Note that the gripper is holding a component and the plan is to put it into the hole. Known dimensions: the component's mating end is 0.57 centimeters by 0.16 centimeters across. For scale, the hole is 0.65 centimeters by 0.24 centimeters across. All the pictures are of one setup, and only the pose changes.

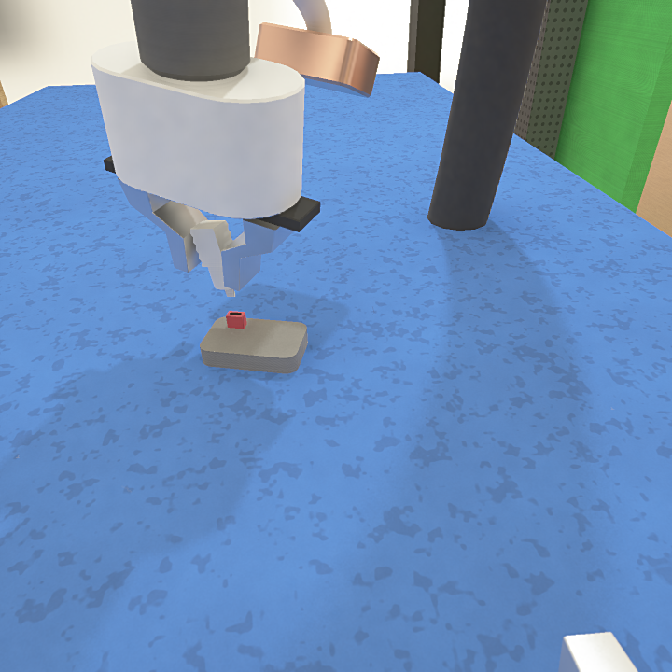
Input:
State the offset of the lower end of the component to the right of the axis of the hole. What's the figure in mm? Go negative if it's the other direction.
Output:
-0.7

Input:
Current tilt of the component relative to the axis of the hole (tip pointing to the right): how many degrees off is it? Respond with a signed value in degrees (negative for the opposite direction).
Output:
9

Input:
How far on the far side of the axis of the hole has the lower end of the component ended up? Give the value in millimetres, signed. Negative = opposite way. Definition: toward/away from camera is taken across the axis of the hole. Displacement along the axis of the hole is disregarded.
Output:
4.5

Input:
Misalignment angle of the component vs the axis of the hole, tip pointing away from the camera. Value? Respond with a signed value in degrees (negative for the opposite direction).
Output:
-4

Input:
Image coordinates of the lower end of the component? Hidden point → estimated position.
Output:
(231, 296)

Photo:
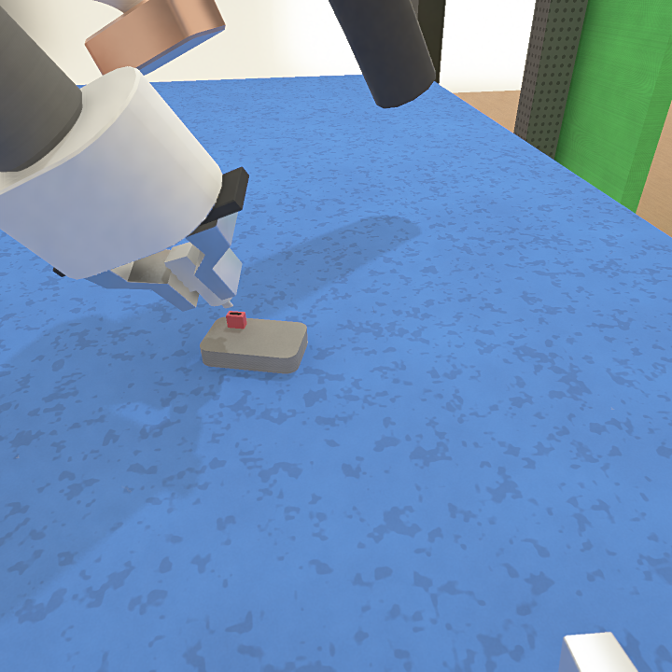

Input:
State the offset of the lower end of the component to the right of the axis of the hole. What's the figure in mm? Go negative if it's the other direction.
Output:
-2.9

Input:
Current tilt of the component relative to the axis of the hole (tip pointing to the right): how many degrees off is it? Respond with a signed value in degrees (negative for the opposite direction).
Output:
27

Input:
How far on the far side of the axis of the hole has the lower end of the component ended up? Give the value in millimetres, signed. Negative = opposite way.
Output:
-3.6

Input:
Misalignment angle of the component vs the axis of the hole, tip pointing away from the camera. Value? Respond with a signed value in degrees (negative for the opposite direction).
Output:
6

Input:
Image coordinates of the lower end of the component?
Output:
(228, 306)

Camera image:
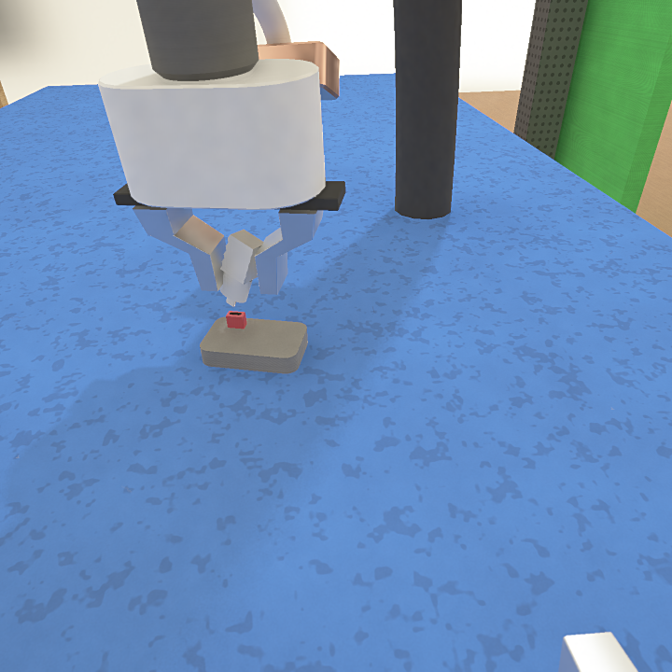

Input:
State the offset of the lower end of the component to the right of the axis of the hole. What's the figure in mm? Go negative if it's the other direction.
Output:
-1.9

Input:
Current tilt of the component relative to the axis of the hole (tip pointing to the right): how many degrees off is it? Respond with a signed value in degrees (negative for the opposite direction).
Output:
-19

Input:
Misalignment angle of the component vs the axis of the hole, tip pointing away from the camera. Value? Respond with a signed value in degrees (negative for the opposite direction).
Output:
9

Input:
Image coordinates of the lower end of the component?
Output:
(230, 304)

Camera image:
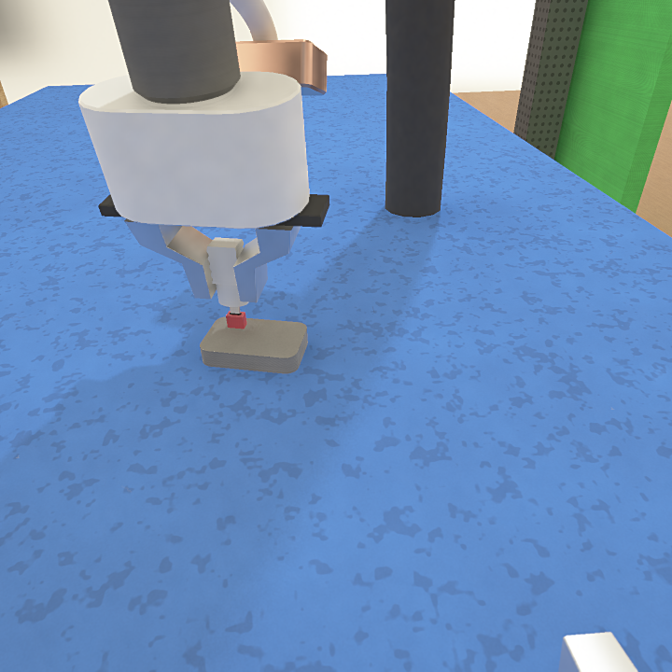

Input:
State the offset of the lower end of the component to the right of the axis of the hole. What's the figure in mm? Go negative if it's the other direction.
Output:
0.0

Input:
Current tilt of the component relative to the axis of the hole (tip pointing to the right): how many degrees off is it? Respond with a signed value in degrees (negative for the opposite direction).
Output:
0

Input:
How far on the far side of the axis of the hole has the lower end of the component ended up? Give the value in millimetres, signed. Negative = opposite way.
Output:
0.0

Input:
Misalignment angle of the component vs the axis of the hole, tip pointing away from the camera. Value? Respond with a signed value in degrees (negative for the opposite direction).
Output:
0

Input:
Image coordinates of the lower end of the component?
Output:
(235, 312)

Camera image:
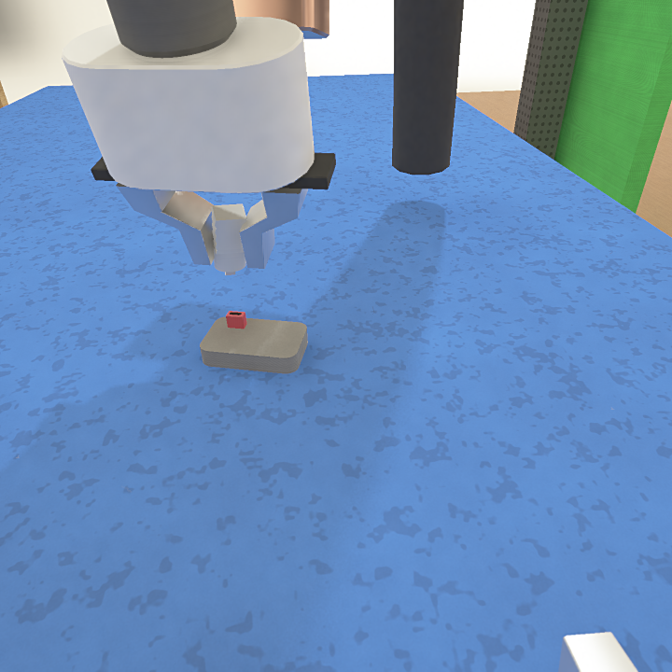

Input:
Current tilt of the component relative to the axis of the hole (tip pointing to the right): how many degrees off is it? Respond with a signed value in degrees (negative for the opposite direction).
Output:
-5

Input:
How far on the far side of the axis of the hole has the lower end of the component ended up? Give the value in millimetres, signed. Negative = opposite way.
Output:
5.3

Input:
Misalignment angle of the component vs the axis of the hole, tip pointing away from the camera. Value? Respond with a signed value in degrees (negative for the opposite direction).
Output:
19

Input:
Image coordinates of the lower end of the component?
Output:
(230, 274)

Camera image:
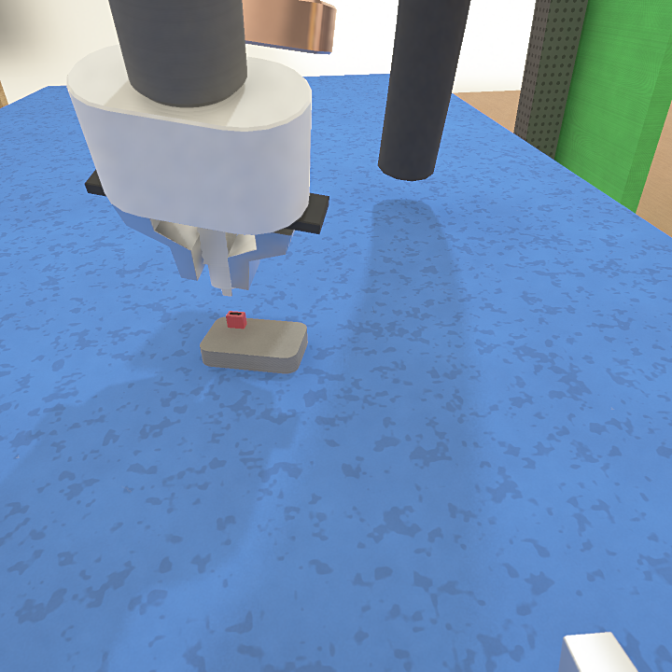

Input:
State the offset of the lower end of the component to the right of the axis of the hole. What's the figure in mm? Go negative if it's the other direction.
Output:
-2.6

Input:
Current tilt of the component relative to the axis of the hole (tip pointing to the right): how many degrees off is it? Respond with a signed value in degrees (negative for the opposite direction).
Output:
0

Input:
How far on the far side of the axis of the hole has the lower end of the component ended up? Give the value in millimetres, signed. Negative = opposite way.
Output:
2.6

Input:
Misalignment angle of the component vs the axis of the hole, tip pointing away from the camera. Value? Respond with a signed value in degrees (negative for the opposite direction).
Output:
0

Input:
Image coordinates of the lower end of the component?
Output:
(227, 295)

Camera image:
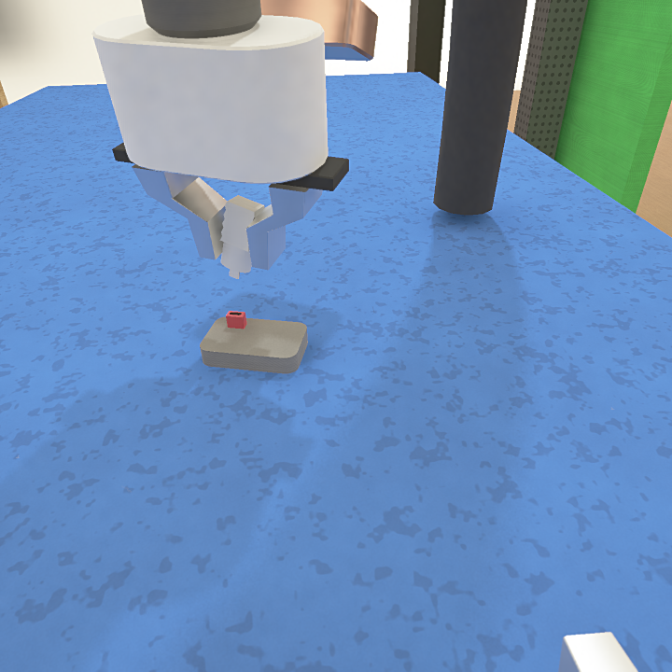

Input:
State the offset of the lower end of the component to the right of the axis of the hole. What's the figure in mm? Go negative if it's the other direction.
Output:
2.0

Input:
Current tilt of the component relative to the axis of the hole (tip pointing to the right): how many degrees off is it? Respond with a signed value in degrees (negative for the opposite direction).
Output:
-15

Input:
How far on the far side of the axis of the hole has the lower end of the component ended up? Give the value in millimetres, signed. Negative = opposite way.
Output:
-0.9

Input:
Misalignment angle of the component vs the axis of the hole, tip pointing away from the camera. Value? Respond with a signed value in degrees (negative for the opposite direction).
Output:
5

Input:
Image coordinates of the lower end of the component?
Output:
(233, 276)

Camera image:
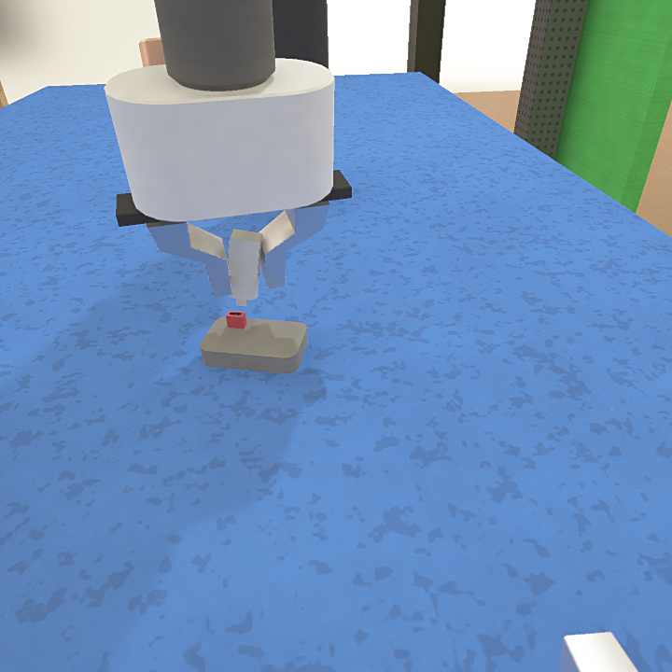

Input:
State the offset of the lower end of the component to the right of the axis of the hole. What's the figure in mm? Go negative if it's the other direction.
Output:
3.9

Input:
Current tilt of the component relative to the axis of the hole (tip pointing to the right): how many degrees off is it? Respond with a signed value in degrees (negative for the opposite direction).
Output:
-10

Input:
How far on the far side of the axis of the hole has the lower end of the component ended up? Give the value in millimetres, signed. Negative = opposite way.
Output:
0.5

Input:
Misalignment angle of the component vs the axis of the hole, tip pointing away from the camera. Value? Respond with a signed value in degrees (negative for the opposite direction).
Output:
3

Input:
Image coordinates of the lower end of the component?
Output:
(241, 305)
